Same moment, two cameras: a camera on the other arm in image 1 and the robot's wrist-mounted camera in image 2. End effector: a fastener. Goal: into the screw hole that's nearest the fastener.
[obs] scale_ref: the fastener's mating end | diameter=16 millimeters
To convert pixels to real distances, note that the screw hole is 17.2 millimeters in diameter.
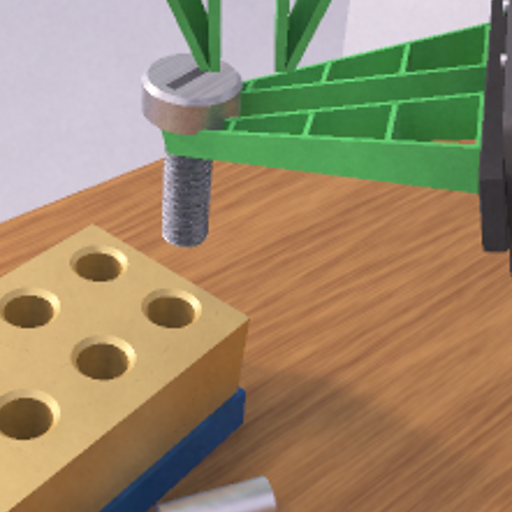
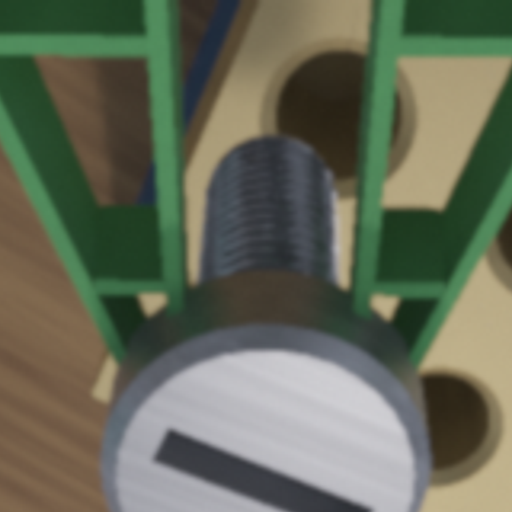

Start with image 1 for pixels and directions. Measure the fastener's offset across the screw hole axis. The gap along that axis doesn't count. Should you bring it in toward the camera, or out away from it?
In toward the camera
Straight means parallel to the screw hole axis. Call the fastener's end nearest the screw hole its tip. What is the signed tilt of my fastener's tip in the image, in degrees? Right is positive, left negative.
3°
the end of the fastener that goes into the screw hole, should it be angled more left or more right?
left
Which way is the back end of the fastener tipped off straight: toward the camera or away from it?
The back end is tipped toward the camera.
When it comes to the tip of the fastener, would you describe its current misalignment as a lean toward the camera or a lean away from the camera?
Away
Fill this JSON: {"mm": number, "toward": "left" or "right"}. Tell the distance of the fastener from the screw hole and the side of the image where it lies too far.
{"mm": 2, "toward": "right"}
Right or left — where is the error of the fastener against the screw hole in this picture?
Right
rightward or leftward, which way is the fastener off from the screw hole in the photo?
rightward
